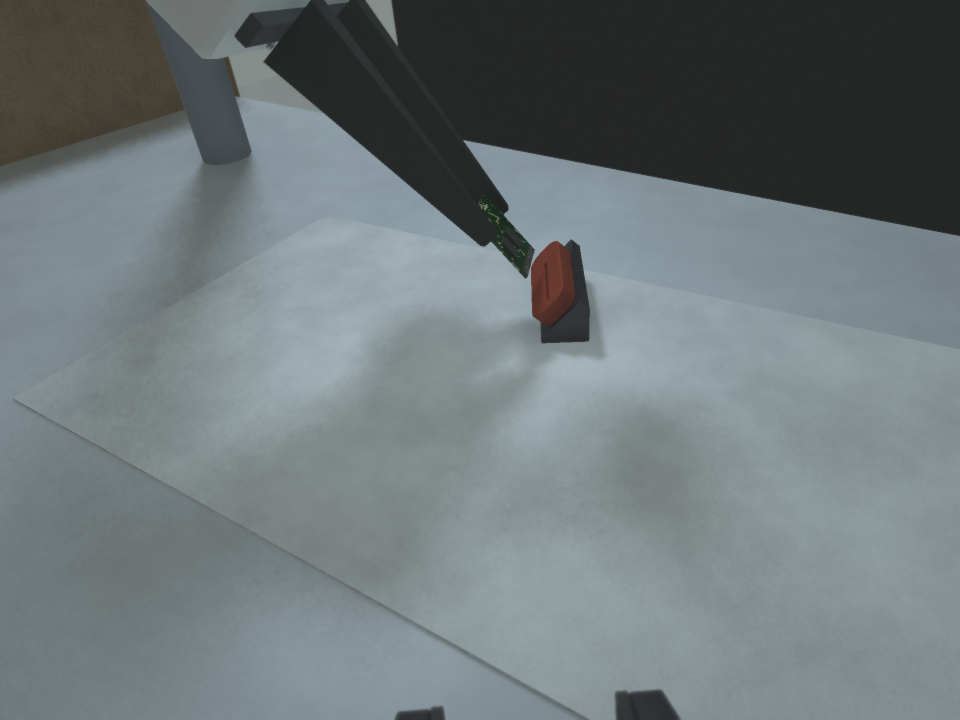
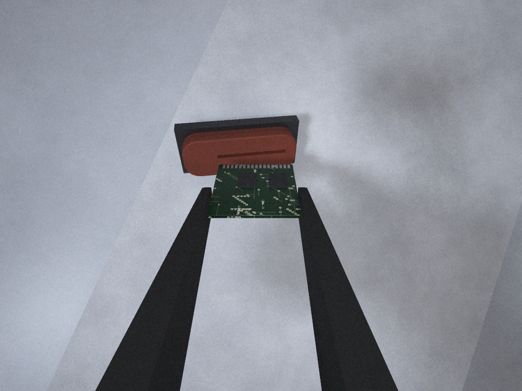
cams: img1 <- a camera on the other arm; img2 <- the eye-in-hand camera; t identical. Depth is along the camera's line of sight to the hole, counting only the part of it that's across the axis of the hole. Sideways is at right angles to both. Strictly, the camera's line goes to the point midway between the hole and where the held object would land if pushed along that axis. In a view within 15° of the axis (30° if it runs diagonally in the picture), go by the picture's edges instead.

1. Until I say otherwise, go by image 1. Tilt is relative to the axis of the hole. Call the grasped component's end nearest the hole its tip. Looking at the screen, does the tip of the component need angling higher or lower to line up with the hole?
Higher
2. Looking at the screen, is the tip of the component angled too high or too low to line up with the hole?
Too low
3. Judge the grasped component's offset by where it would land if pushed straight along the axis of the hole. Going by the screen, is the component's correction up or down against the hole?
The correction is down on the screen.
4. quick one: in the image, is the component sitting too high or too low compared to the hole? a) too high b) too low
a
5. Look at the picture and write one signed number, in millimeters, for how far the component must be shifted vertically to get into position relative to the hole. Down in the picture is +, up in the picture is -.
+2 mm
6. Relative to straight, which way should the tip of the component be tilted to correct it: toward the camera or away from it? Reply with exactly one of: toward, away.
away
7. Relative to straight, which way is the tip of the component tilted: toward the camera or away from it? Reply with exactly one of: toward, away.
toward
